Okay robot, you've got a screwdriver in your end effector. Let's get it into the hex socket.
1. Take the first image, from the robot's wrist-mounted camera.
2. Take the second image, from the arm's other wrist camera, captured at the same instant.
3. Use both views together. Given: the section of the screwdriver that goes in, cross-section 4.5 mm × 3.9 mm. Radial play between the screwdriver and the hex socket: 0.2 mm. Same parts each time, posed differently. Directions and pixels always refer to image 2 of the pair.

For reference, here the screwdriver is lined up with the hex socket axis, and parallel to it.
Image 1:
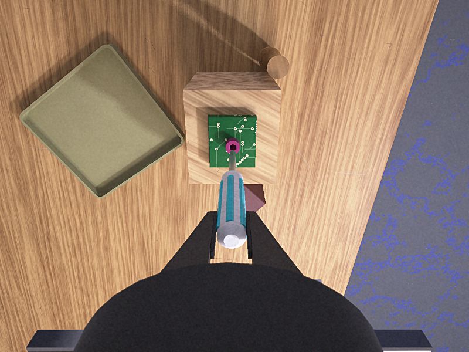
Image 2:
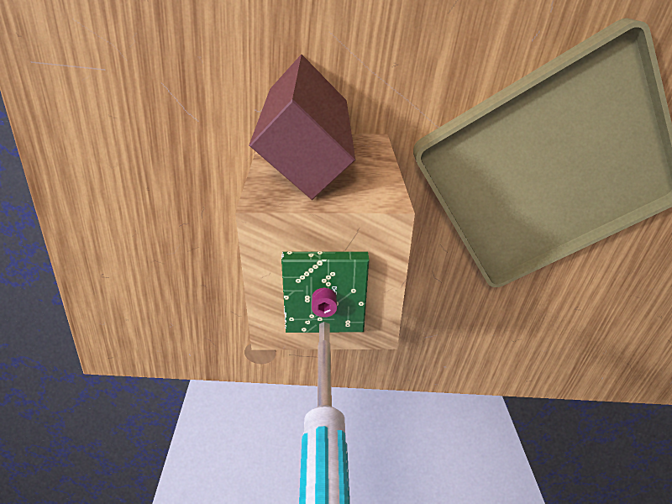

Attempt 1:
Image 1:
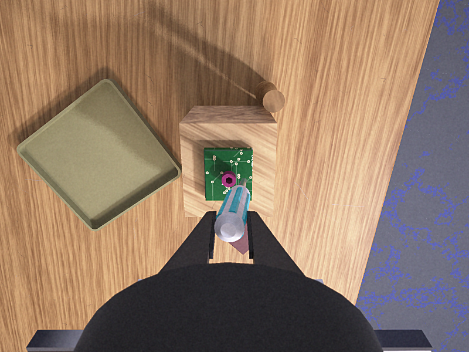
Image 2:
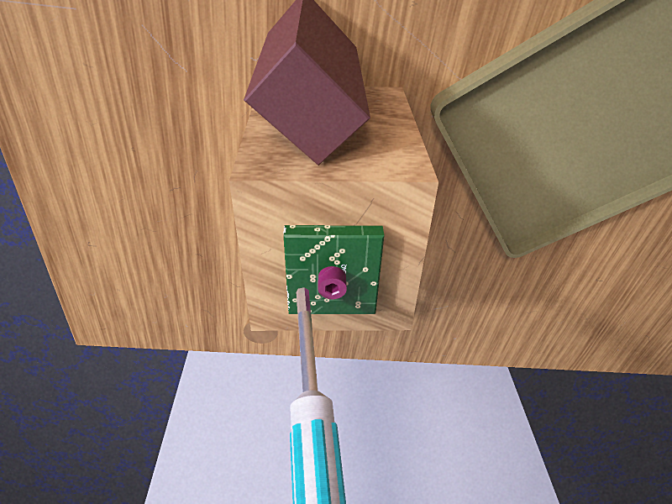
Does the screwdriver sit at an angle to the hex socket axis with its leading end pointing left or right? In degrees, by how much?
left, 5.5°

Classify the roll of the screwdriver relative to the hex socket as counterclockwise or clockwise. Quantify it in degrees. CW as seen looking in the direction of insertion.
clockwise, 18.4°

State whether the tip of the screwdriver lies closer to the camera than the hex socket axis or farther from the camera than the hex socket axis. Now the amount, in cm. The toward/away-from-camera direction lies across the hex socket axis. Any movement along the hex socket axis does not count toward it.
farther, 0.04 cm

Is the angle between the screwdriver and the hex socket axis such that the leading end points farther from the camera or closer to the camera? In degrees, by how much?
closer, 9.1°

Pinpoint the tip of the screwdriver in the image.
[302, 290]

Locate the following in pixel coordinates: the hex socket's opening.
[332, 289]

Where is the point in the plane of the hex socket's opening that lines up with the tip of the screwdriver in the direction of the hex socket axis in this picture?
[302, 289]

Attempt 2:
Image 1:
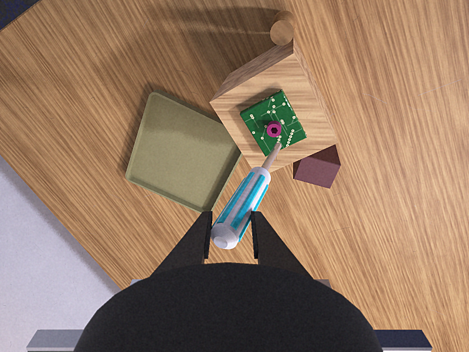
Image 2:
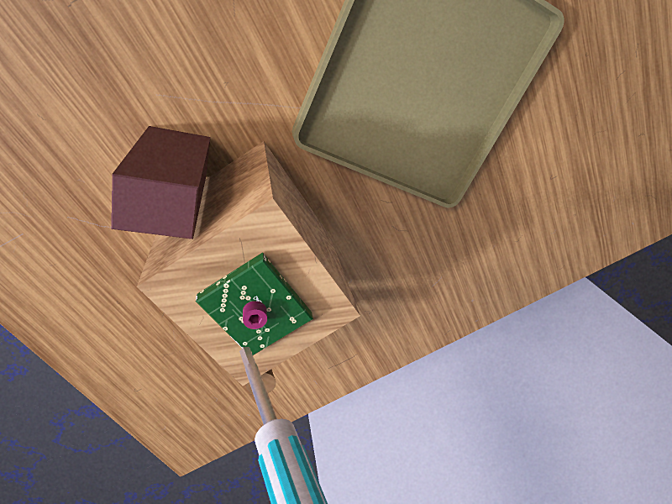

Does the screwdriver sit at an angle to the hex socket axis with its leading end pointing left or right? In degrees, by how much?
left, 12.0°

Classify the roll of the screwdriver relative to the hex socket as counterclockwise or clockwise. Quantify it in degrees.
clockwise, 16.2°

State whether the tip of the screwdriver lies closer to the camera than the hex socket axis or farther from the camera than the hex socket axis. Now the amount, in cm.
closer, 0.10 cm

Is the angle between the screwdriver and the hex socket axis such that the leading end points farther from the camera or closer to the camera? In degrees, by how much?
farther, 1.2°

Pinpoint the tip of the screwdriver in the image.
[245, 350]

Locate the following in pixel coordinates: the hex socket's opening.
[255, 319]

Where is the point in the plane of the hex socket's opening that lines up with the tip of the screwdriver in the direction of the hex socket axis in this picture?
[244, 318]

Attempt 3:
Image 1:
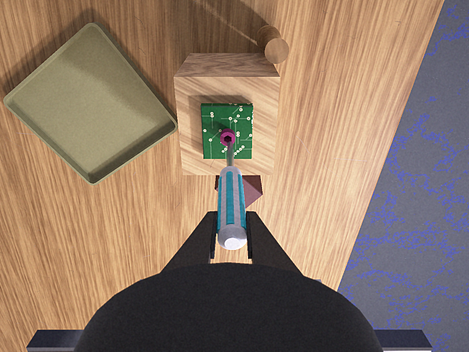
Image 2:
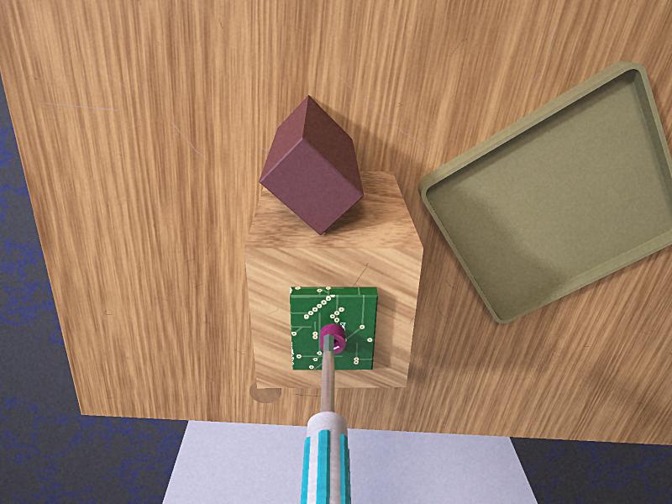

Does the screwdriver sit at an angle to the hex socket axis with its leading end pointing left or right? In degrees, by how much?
right, 1.3°

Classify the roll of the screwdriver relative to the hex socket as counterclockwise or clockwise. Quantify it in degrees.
0.0°

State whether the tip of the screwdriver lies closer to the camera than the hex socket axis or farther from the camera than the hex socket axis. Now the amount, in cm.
closer, 0.36 cm

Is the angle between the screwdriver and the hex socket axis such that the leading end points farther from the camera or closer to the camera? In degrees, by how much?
0.0°

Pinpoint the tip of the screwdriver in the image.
[328, 337]

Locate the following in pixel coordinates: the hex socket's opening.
[332, 344]

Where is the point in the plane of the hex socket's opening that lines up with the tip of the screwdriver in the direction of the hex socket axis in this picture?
[328, 337]
